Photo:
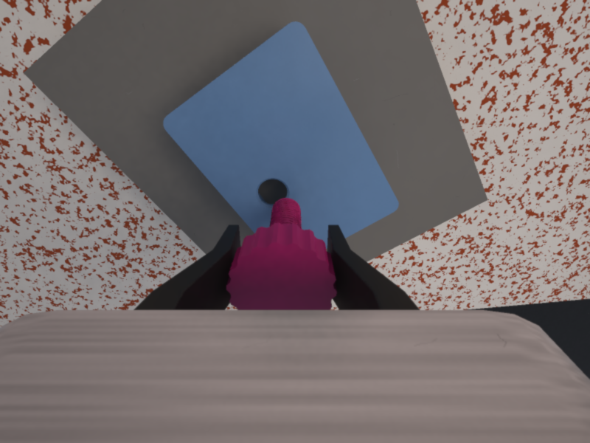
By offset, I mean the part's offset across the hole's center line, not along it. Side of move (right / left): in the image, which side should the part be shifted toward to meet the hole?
Left
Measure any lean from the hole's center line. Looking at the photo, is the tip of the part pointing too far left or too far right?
It's pointing too far right.
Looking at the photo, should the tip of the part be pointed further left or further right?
It should be pointed further left.
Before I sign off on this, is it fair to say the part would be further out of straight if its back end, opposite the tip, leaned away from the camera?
No
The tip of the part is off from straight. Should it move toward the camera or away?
toward
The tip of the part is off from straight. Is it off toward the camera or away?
away
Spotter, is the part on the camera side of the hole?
No
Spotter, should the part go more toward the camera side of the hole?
Yes
